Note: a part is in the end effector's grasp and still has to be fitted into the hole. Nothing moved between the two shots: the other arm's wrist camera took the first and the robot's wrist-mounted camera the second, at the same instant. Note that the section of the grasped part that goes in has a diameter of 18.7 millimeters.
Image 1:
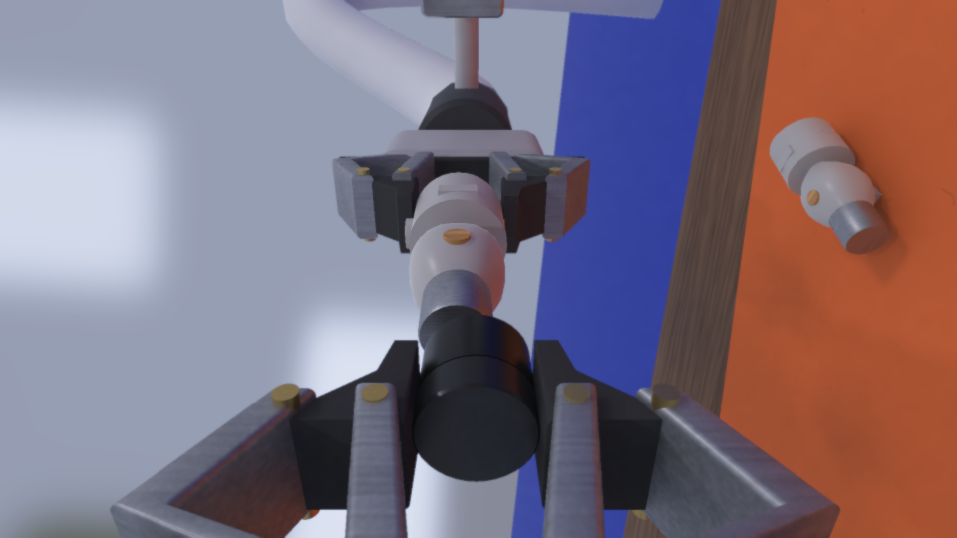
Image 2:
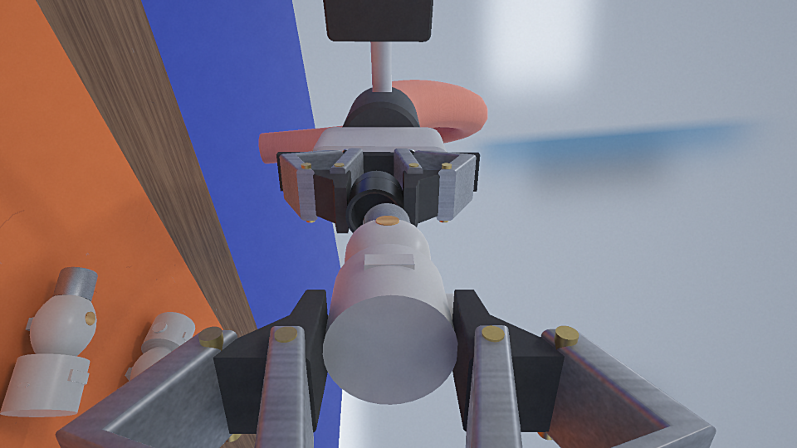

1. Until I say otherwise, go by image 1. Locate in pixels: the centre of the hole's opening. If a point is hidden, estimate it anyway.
(476, 360)
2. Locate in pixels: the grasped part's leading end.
(456, 336)
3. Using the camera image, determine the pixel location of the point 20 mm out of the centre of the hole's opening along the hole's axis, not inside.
(476, 314)
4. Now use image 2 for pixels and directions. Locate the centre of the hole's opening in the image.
(374, 216)
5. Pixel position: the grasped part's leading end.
(386, 224)
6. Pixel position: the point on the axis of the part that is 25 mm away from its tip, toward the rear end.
(387, 253)
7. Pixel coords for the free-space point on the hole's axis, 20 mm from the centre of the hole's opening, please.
(373, 238)
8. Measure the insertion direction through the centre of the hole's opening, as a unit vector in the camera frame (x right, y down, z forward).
[-0.01, -0.42, 0.91]
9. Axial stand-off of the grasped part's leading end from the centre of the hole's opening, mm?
8.9 mm
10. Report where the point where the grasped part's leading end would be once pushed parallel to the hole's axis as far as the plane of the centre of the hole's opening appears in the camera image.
(386, 215)
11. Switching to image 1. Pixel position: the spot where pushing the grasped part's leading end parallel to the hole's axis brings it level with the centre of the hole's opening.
(454, 358)
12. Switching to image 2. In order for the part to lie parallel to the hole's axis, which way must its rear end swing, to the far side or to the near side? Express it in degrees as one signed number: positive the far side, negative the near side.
2
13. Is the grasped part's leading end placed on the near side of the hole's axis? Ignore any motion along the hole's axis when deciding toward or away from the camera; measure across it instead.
yes
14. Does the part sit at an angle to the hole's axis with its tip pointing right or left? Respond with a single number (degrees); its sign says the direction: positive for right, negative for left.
-1
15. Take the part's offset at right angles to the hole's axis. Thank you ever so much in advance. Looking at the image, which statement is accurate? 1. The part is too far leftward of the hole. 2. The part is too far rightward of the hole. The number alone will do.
2
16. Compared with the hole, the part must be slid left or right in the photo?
Left
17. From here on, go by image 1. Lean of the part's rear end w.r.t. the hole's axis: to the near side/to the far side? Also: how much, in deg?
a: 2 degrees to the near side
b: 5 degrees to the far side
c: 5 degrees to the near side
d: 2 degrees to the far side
a
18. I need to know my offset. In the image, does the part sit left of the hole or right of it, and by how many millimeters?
Left of it, 4.9 mm
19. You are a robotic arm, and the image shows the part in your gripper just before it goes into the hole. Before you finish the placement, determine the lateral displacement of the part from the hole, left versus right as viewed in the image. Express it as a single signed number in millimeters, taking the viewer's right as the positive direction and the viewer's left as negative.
-4.9 mm
